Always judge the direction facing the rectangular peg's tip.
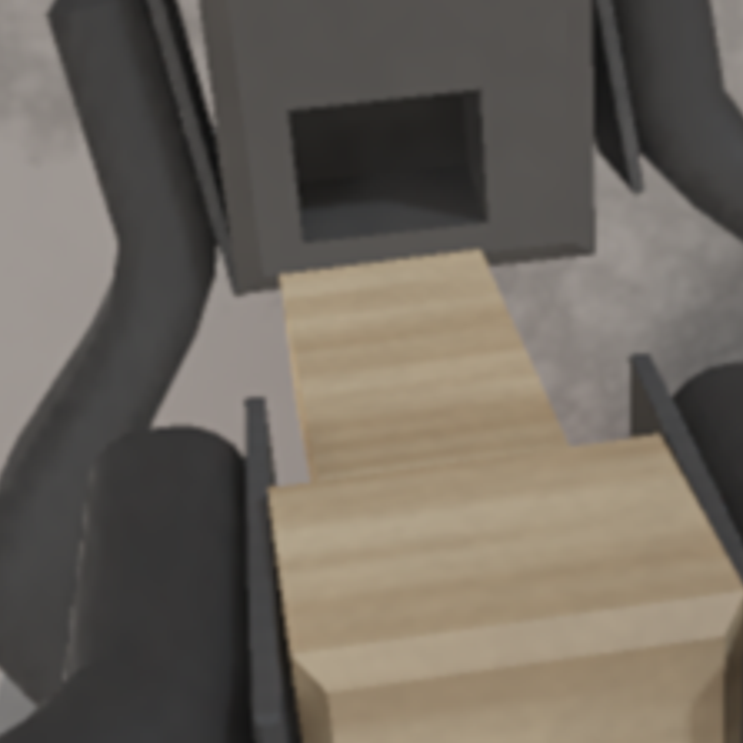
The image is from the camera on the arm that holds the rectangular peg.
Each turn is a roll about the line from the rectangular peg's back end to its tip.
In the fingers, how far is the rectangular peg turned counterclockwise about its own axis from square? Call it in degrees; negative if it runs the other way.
0.0
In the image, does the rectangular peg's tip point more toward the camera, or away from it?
Away
